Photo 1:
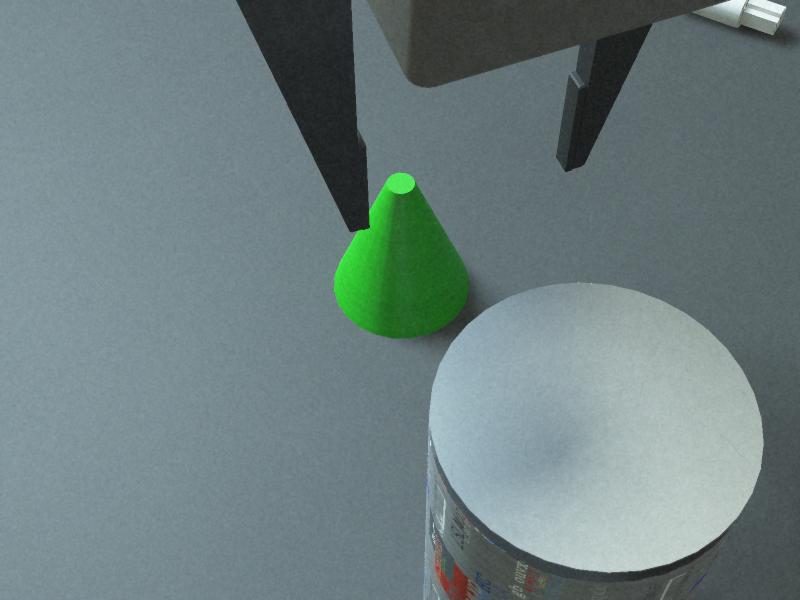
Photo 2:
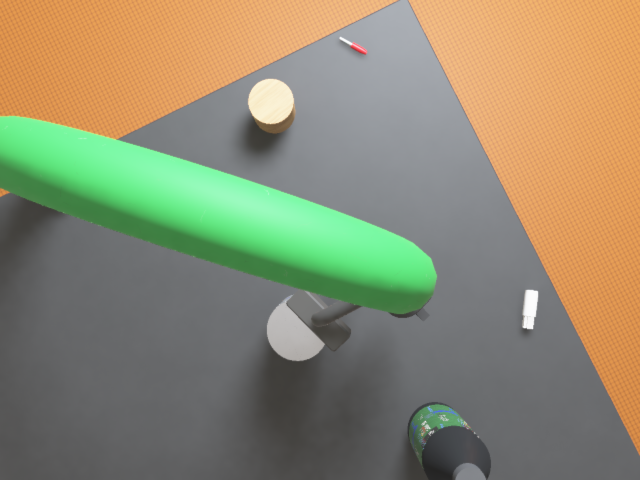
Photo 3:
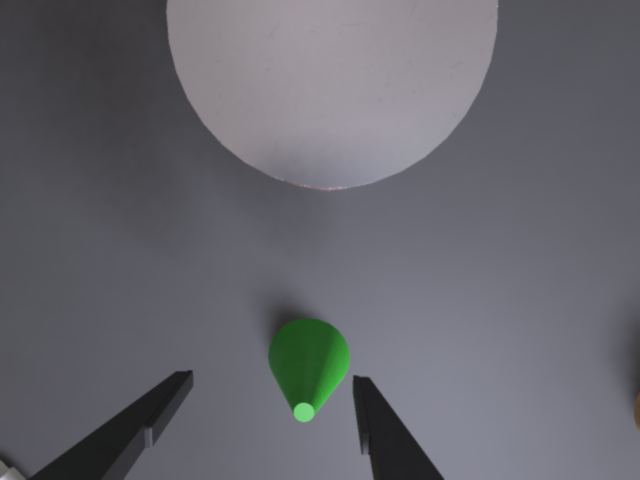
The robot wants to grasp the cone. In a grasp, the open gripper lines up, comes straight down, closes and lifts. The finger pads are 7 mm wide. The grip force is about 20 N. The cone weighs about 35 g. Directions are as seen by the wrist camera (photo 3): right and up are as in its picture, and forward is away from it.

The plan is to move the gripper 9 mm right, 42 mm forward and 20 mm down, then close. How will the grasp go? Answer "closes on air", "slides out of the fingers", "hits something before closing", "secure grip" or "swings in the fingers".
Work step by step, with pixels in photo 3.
Open fingertips: (239, 385) and (362, 389)
Their height above the table: 30 mm
Way in: clear.
The fingers overlap it by 23 mm from their tips.
Width at the pads: 25 mm
Once gripped, the pads press on it about 20° from head-on.
Weight: about 35 g
Center of mass: (307, 371), 2 mm horizontally from the middle of where it's gripped
The pads can hold that.
Answer: secure grip
